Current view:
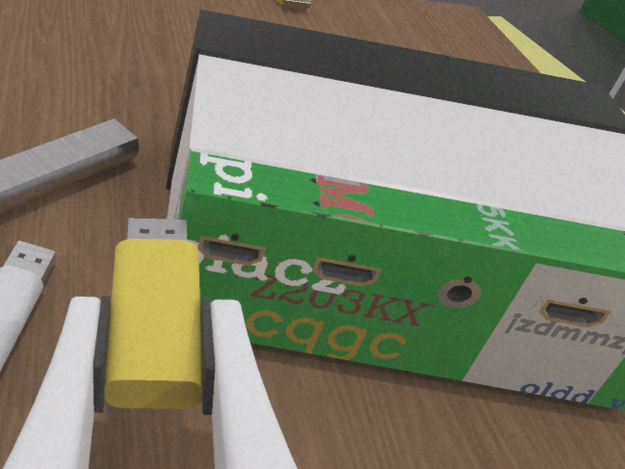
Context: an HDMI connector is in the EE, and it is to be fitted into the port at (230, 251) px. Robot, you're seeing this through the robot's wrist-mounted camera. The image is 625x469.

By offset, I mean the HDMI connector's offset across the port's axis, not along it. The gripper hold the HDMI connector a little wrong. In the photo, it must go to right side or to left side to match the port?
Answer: Right side
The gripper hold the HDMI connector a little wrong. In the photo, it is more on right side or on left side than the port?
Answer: Left side
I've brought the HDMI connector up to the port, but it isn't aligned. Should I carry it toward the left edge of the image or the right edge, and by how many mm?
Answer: The right edge, 19 mm
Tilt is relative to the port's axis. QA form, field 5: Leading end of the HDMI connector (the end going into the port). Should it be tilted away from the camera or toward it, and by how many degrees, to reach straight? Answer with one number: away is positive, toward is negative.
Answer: 6°
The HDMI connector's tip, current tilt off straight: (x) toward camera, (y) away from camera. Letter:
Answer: x
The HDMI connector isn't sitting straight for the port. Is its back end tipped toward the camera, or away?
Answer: Away
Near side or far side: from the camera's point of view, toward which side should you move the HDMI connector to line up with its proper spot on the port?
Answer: Far side
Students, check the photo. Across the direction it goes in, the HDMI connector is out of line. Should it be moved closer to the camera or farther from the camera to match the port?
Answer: Farther
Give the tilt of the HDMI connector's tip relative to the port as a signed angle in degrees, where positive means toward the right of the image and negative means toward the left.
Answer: -5°
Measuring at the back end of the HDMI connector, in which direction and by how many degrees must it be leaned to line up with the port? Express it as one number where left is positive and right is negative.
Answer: +5°
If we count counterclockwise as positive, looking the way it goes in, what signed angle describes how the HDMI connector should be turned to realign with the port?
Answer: -8°
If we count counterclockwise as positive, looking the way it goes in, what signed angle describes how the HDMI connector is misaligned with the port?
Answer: 8°
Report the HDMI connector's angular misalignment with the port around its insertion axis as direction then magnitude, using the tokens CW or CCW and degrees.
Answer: CCW 8
